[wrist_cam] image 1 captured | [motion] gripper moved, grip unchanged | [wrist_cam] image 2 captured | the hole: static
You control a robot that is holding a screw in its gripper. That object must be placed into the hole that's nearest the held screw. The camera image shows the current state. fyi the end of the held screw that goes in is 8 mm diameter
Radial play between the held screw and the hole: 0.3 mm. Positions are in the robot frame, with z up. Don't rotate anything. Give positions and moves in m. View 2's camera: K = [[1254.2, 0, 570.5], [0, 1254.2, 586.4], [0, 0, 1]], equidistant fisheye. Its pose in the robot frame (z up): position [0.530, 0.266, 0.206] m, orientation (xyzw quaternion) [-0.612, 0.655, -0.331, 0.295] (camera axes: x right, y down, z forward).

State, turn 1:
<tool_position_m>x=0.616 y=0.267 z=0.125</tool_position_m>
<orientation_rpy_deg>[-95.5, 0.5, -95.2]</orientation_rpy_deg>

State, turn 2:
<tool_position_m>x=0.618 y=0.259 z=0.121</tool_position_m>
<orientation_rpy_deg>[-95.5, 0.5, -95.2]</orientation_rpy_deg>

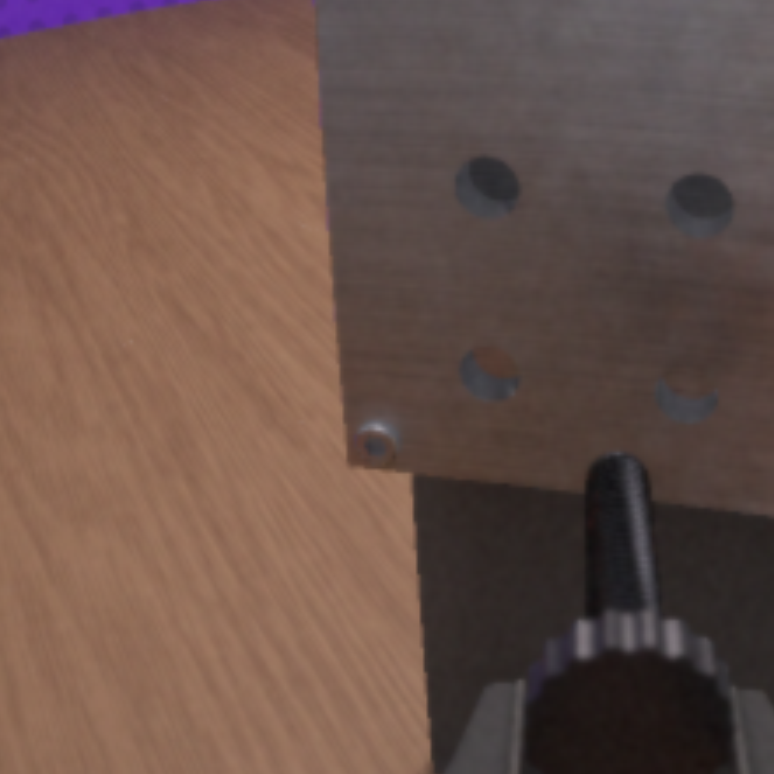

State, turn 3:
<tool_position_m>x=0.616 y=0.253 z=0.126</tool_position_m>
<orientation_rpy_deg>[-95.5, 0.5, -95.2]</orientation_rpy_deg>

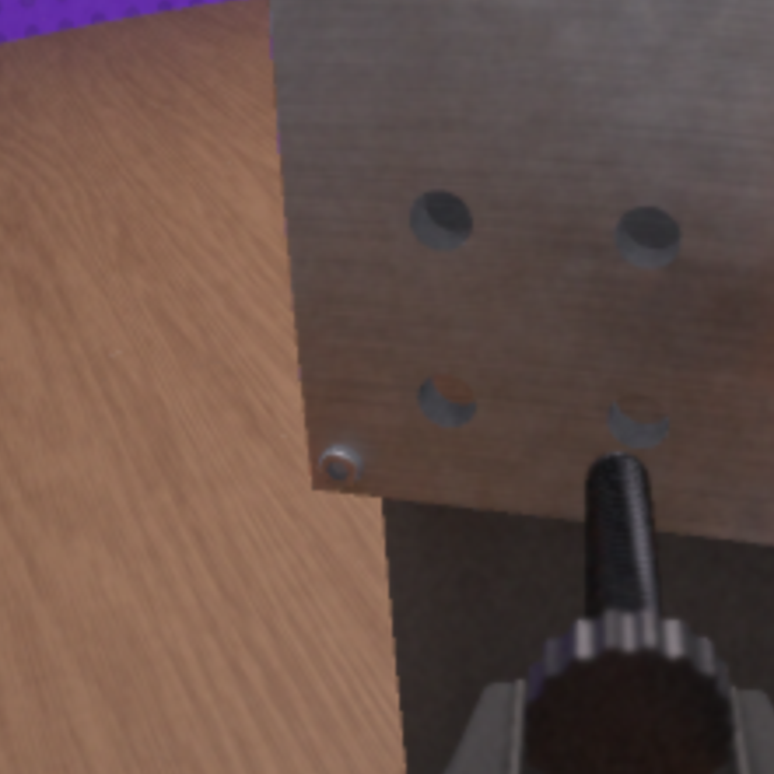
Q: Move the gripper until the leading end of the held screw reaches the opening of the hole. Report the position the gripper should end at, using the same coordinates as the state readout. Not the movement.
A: x=0.635 y=0.248 z=0.123

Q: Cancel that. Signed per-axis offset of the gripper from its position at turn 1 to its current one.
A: x=0.000 y=-0.014 z=0.001

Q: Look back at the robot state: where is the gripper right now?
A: x=0.616 y=0.253 z=0.126

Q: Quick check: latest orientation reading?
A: [-95.5, 0.5, -95.2]
